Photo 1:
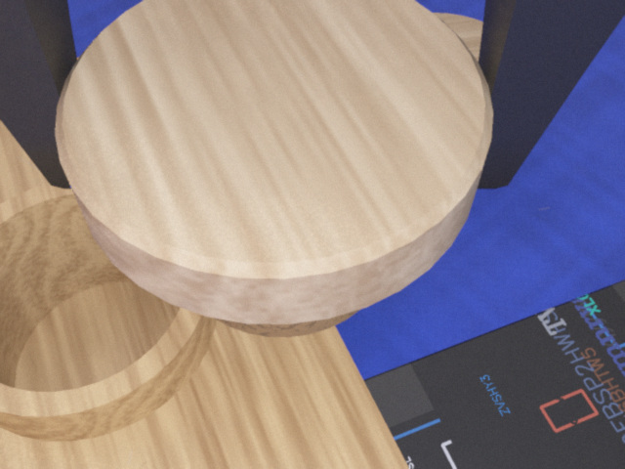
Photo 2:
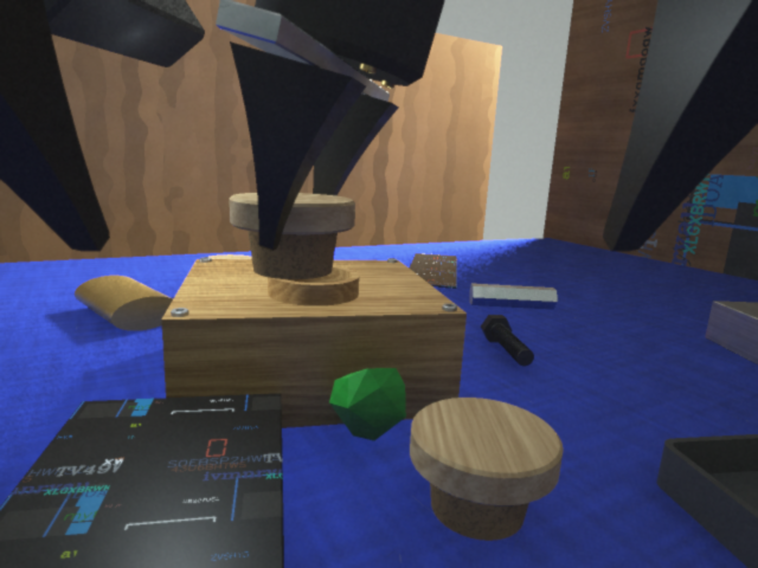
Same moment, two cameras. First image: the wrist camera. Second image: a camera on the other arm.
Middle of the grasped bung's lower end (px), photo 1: [283, 240]
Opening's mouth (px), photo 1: [70, 282]
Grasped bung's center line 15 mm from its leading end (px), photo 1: [279, 167]
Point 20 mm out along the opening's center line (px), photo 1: [24, 195]
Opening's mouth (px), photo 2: [314, 273]
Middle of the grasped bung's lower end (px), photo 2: [293, 270]
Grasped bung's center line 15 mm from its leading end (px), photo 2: [293, 230]
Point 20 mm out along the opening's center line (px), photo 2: [314, 228]
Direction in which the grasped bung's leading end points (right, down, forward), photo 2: [-0.05, 0.97, 0.25]
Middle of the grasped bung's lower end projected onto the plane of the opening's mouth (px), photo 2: [292, 290]
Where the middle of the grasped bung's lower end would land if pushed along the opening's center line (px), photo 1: [285, 273]
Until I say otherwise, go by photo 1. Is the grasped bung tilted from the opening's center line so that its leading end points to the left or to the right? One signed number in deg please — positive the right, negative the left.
0
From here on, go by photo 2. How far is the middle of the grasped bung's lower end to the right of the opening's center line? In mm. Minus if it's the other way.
-8.5
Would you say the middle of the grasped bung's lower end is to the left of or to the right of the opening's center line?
Left
